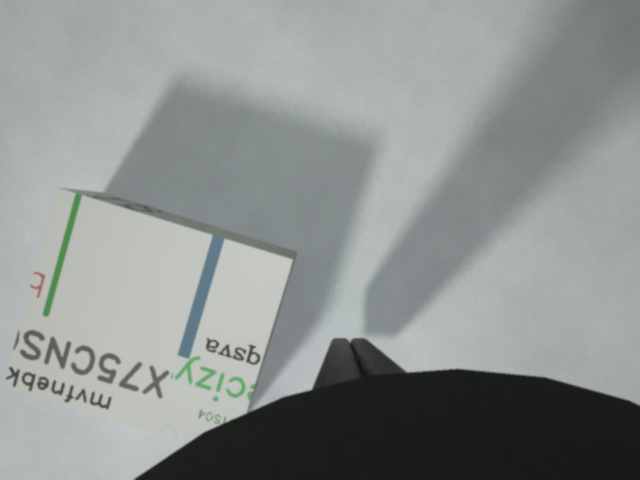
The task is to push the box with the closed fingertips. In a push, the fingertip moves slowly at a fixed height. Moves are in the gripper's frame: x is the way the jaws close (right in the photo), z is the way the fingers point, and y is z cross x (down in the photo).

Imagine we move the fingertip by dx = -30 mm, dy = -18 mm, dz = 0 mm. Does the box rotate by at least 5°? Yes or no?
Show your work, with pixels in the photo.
The push goes from (349, 363) to (255, 305).
In the photo, it goes mostly left.
The center of mass is at (163, 313).
The push's line passes above the center of mass.
Pushing left, above the center of mass, turns it counterclockwise.
Answer: Yes
